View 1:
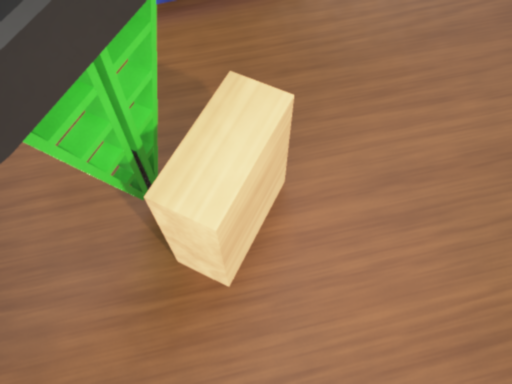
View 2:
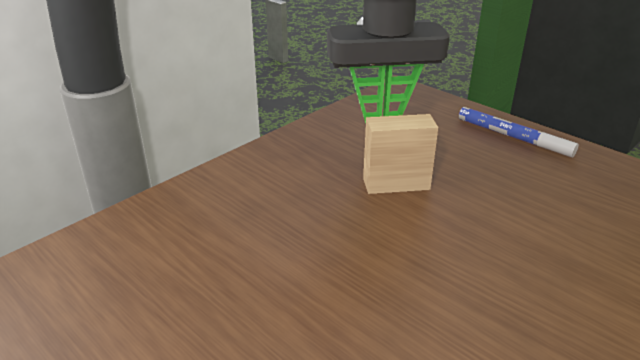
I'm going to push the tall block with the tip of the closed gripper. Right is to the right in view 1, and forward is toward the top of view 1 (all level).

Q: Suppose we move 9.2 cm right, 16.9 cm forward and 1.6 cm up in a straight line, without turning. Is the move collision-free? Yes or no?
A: Yes
